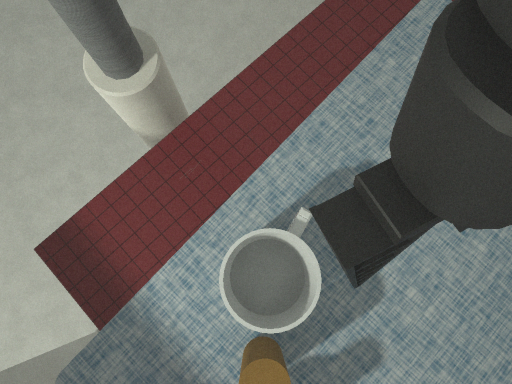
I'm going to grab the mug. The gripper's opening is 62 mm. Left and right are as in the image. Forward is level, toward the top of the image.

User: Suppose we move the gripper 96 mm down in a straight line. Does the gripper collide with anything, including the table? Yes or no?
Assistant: No
